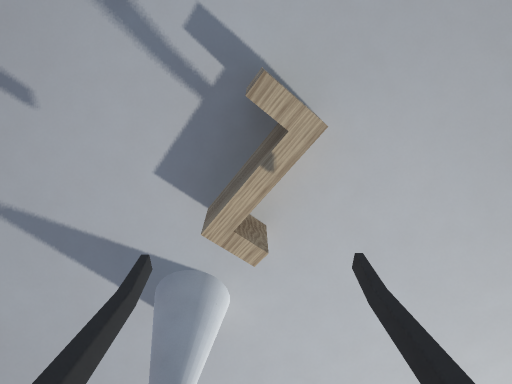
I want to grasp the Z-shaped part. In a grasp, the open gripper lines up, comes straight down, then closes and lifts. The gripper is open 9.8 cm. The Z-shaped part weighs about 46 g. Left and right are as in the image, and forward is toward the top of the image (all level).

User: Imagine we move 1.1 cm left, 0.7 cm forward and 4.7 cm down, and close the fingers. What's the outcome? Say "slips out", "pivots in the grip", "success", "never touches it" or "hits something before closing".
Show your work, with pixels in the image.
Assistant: Open fingertips: [155, 202] and [313, 202]
Their height above the table: 2.6 cm
Way in: clear.
The fingers overlap it by 0.7 cm from their tips.
Width at the pads: 2.5 cm
Once gripped, the pads press on it about 5° from head-on.
Weight: about 46 g
Center of mass: [258, 174], 1.9 cm horizontally from the middle of where it's gripped
The pads can hold that.
Answer: success

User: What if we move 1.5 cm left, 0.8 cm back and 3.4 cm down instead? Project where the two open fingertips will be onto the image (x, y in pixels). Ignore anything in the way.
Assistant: [146, 234] and [308, 233]

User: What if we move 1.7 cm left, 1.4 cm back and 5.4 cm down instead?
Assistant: [155, 225] and [299, 224]
